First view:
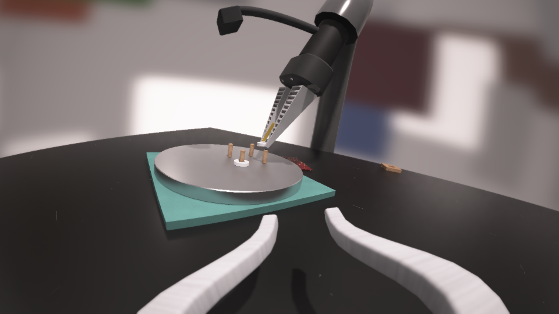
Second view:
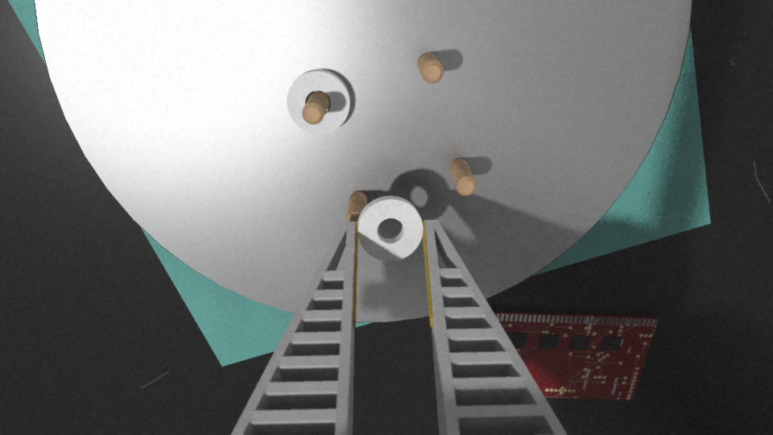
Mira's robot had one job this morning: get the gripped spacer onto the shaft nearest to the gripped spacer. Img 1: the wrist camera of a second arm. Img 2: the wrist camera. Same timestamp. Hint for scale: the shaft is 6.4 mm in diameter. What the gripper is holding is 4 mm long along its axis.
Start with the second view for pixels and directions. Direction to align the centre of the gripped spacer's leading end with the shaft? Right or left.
Left
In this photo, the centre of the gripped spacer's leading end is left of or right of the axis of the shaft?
Right
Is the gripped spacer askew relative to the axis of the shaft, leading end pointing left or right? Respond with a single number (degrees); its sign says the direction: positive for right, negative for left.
-4
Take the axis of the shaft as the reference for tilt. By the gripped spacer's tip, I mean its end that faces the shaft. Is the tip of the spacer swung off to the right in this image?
No.
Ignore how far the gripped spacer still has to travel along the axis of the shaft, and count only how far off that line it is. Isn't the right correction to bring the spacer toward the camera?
No
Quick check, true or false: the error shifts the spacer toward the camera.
True
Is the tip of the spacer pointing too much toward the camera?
No
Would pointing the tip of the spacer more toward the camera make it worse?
No
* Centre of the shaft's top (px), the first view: (266, 149)
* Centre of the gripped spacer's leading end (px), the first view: (264, 145)
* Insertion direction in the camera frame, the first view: [-0.15, 0.96, 0.23]
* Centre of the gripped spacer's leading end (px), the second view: (389, 226)
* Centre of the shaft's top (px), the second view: (355, 222)
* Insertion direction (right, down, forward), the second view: [-0.01, -0.41, 0.91]
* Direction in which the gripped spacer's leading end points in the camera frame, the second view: [-0.09, -0.31, 0.95]
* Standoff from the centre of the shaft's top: 3.5 mm
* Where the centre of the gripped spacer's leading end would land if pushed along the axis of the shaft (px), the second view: (389, 221)
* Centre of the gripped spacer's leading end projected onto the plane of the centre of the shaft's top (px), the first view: (263, 148)
